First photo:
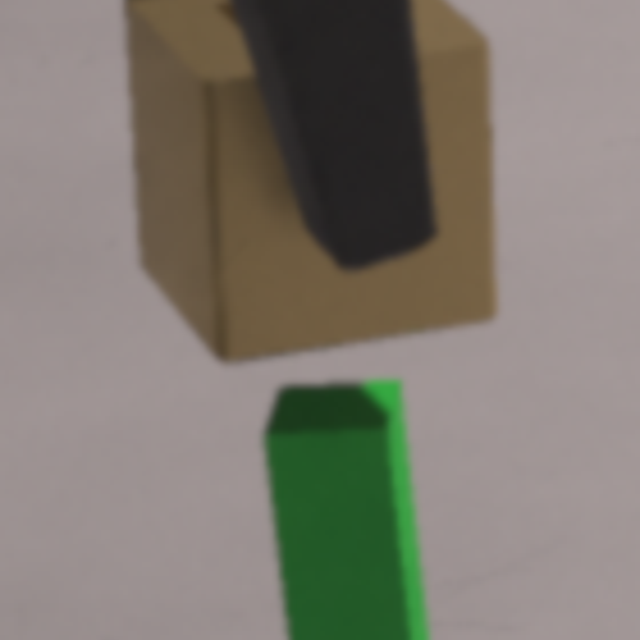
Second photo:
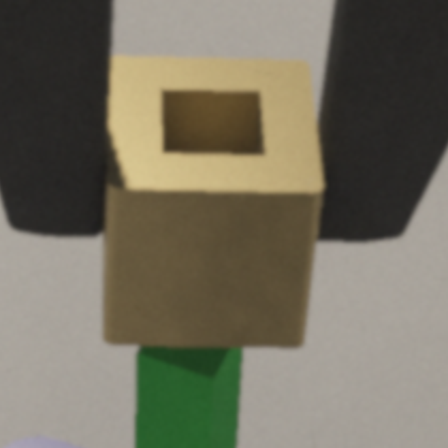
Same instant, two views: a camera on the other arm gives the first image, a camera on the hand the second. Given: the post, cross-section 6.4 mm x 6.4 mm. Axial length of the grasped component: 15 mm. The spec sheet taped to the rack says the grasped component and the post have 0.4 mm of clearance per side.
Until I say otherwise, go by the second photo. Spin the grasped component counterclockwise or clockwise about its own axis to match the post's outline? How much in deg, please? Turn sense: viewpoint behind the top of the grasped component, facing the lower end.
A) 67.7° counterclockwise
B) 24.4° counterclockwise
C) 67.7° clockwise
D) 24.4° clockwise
D
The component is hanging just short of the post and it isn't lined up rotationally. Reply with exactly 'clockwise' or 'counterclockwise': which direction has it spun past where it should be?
counterclockwise
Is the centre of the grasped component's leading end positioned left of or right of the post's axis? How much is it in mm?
Right, 0.5 mm
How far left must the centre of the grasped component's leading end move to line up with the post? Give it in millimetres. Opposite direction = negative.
0.5
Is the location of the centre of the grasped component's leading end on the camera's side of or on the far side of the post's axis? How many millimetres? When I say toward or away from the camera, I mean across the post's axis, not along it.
Camera's side, 0.2 mm
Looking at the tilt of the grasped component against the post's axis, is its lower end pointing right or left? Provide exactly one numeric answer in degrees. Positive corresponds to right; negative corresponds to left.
-1.3
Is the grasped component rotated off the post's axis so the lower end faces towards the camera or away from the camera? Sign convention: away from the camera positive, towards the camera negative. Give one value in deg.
-3.5
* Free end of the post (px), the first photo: (332, 406)
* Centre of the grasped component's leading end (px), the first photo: (317, 294)
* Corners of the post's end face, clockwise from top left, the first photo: (278, 385), (400, 378), (387, 428), (262, 435)
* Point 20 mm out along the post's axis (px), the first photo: (290, 50)
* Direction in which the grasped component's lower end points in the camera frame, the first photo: [-0.06, 0.93, 0.37]
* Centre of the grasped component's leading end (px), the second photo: (200, 279)
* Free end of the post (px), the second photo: (190, 337)
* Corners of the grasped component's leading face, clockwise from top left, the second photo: (102, 212), (292, 216), (305, 351), (102, 347)
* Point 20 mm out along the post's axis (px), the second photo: (198, 148)
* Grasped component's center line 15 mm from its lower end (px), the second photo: (212, 125)
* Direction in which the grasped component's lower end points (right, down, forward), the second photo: [-0.03, 0.77, 0.64]
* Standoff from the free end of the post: 6.7 mm
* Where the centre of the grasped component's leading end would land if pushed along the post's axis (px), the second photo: (197, 339)
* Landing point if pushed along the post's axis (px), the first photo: (331, 411)
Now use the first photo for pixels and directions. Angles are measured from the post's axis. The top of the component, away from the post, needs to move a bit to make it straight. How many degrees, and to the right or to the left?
3.6° to the left
